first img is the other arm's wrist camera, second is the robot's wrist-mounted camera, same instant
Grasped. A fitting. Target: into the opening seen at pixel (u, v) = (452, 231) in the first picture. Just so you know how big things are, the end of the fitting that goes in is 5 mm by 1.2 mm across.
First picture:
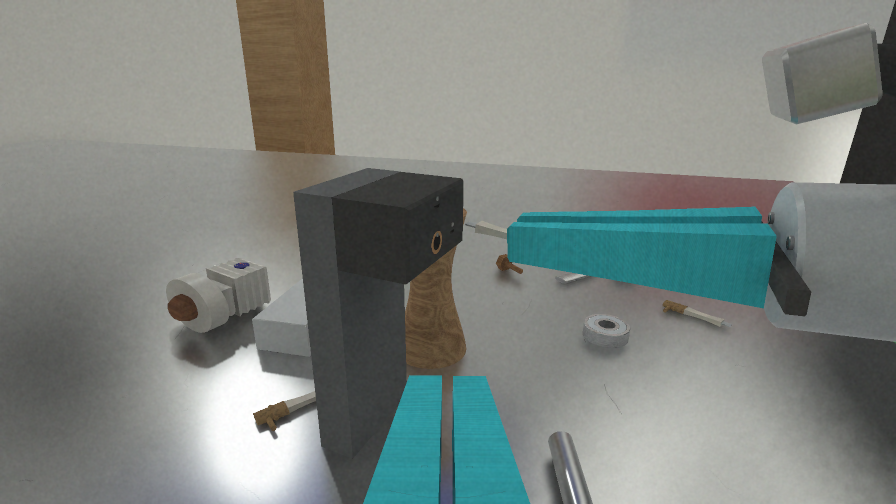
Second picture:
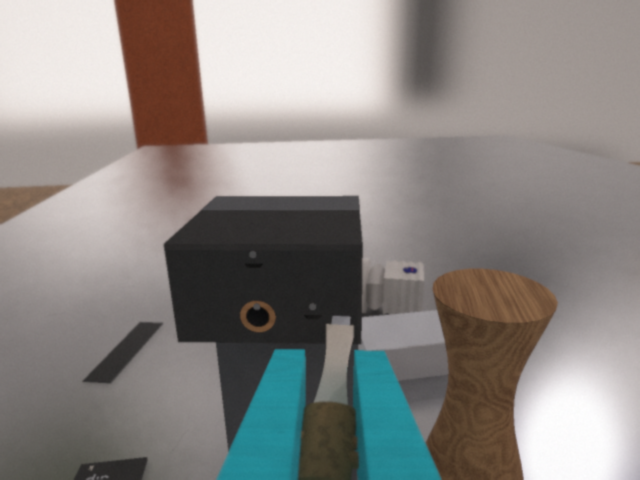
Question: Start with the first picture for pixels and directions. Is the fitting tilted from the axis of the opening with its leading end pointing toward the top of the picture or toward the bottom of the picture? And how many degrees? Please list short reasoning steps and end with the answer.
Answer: Leading end at (466, 223)
10 mm back along its center line: (485, 228)
If it were straight, that would be at (486, 226)
The difference has a component of 2.3 px toward the bottom of the picture
At about 2.1 px/mm, that's 2.3 / 2.1 = 1.1 mm
Its rear end leans asin(1.1 / 10) = 6° that way, so its leading end points toward the top of the picture
So: Up, 6°

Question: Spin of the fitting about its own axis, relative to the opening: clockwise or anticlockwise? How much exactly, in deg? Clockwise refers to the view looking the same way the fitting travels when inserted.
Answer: Clockwise, 1°

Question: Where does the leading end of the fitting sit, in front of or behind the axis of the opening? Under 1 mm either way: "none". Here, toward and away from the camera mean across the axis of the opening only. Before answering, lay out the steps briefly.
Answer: The first picture: leading end at (466, 223), opening at (452, 231)
The second picture: leading end at (341, 317), opening at (313, 317)
Let g be the gap along the axis, d the offset away from the first picture's camera, and s the offset downward in the first picture
s ≈ -4.9 mm
In the first picture it looks 6.5 mm out along the axis: 0.92 g + 0.39 d = 6.5
In the second picture it looks 8.1 mm across the axis (right is positive): 0.98 d - 0.19 s = 8.1
Solving: g = 4.0 mm, d = 7.3 mm
So: Behind

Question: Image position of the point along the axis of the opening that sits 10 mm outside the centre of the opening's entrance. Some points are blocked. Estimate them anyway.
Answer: (471, 234)

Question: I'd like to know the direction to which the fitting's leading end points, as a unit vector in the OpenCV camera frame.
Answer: [-0.88, -0.26, 0.40]

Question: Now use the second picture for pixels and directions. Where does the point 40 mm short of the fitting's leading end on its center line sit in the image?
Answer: (328, 433)

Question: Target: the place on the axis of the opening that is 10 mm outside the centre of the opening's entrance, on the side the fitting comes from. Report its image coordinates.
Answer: (310, 335)

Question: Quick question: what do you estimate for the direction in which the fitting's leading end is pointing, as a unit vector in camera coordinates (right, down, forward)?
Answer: [0.09, -0.43, 0.90]

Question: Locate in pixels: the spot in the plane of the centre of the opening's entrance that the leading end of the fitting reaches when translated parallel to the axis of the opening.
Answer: (341, 310)

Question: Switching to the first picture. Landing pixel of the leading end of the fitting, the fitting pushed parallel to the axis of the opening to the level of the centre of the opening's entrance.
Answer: (459, 222)
